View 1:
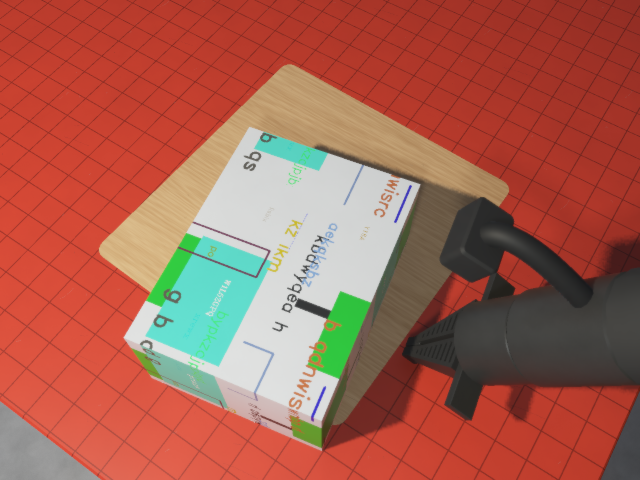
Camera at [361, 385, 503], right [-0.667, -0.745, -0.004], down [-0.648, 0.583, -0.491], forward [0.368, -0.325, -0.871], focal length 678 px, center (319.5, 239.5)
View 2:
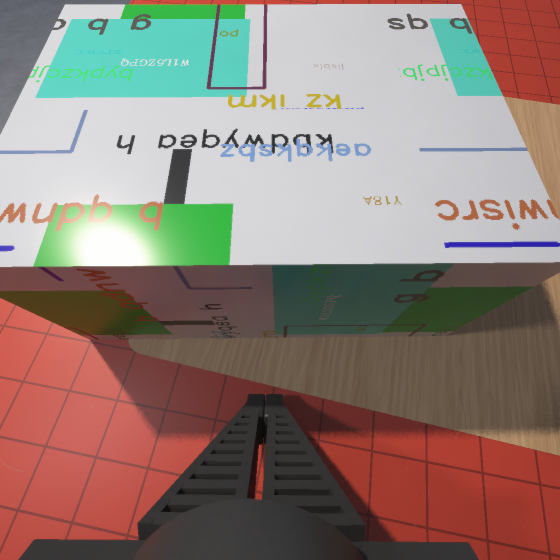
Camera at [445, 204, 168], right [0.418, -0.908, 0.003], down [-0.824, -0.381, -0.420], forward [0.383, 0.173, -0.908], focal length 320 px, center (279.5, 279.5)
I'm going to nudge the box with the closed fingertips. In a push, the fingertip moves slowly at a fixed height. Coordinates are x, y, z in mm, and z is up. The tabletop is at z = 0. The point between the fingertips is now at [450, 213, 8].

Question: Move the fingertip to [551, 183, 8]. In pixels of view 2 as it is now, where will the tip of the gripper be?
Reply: [390, 258]

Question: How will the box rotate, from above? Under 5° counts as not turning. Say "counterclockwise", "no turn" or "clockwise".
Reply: counterclockwise

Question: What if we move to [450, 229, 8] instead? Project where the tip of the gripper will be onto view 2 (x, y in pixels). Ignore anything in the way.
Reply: [235, 392]
